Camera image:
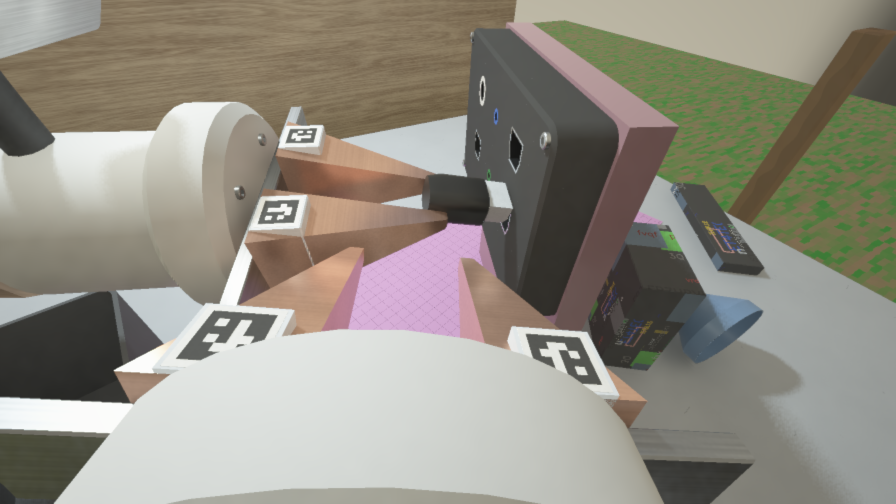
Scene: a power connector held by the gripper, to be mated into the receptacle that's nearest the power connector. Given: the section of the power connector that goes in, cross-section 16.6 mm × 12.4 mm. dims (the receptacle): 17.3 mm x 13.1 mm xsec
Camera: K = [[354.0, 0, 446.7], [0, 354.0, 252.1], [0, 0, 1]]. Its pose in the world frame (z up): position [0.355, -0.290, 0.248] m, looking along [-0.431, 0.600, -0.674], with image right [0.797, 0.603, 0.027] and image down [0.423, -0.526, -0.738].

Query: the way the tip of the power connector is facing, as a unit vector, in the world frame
[0.68, 0.71, -0.20]
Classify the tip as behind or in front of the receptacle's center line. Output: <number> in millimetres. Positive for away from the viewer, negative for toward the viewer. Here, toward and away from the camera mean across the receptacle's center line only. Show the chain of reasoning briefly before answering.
Tip at (504, 204), receptacle at (504, 215)
Gap along the axis ≈ 2.6 mm
Pushed straight in, it lands at (509, 204)
Its miss has a component of 5.8 px toward the viewer
Scale that way ≈ 0.55 px/mm
Offset = 5.8 / 0.55 = 10.5 mm
=> -10.5
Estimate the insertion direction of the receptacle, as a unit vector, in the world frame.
[0.73, 0.69, 0.00]
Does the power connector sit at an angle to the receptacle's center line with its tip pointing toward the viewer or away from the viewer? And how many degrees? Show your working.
If it were straight, the power connector would be seen about 75° from end-on
It's seen about 66° from end-on
Its tail end leans 75 - 66 = 9° toward the viewer, so its tip points away from the viewer
=> 9° away
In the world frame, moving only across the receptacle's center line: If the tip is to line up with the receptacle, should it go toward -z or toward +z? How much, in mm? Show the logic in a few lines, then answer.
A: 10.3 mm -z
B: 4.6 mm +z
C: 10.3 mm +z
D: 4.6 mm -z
Move toward the bottom of the picture ≈ 5.1 mm, along [0.41, -0.43, -0.81]
Move away from the viewer ≈ 10.5 mm, along [-0.55, 0.59, -0.59]
z: 5.1 × -0.81 + 10.5 × -0.59 = -10.3 mm
=> A
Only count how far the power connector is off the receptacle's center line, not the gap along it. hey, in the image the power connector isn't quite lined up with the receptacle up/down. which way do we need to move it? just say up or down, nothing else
down
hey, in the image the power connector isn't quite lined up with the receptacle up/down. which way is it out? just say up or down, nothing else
up
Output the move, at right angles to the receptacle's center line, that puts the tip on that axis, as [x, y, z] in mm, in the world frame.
[-3.8, 4.0, -10.3]
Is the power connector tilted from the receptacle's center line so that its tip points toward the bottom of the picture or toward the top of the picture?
Down
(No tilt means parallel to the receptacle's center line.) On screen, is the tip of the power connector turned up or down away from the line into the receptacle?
down
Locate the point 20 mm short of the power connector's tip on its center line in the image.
(464, 200)
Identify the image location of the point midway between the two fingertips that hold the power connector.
(444, 200)
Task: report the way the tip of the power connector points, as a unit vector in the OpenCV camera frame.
[0.96, 0.06, 0.26]
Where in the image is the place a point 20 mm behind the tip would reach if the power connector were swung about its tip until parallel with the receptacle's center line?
(462, 206)
